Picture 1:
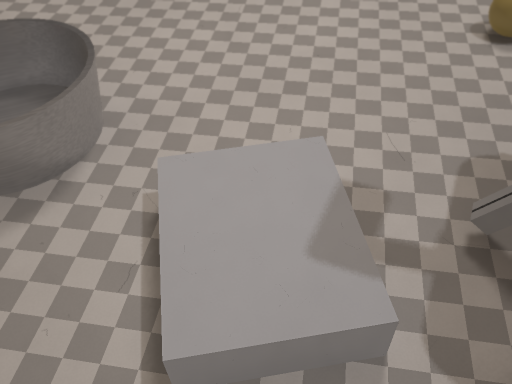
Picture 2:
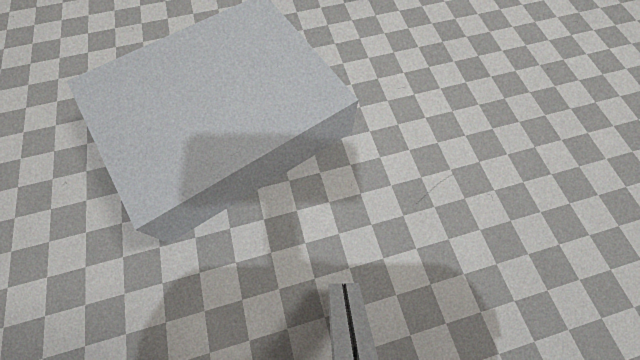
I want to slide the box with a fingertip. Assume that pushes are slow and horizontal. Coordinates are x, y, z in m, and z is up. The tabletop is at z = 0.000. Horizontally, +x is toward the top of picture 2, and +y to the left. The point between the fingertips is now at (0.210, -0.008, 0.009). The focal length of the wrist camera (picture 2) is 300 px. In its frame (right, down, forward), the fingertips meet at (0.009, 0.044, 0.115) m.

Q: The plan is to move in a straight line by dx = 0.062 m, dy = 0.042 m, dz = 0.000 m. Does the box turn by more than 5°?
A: No.

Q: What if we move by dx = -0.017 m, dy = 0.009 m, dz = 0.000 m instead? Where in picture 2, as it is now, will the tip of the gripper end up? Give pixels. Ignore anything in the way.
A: (320, 345)
